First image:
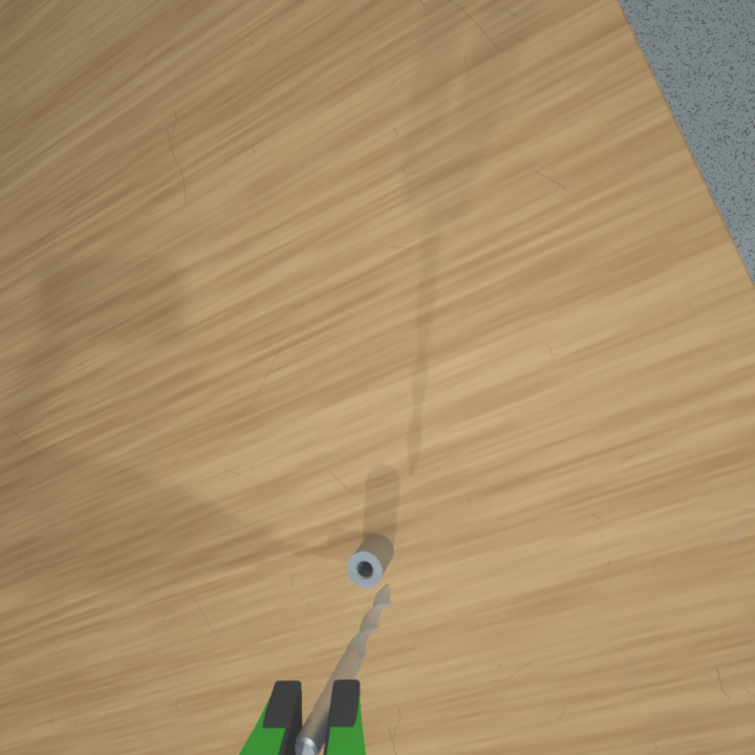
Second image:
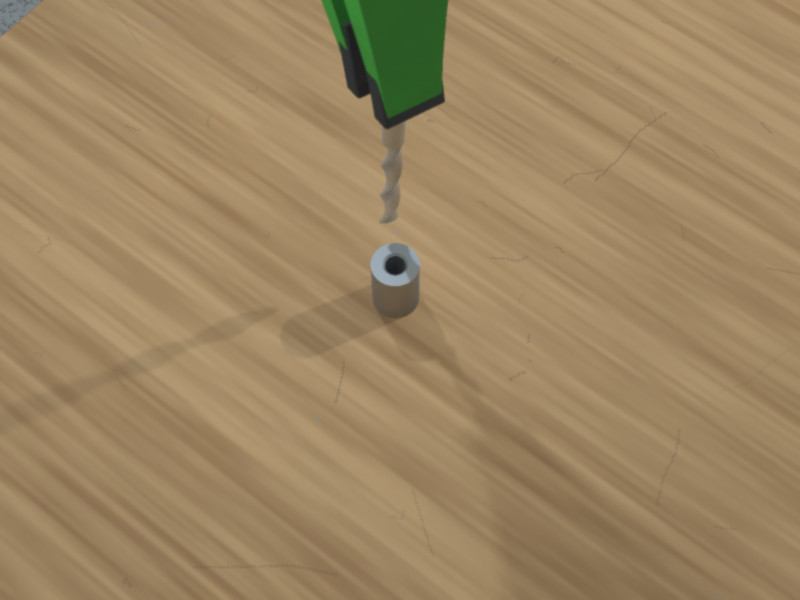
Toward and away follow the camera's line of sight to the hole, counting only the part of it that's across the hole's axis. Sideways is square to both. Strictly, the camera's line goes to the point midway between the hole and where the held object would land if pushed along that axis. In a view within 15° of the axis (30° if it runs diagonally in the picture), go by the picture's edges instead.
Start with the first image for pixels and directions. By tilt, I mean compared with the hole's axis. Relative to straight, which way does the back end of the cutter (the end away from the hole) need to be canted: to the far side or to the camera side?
Camera side
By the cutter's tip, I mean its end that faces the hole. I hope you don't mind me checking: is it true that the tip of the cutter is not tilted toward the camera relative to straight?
No
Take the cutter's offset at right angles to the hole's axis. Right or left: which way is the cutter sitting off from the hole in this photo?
right
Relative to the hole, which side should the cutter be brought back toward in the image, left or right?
Left
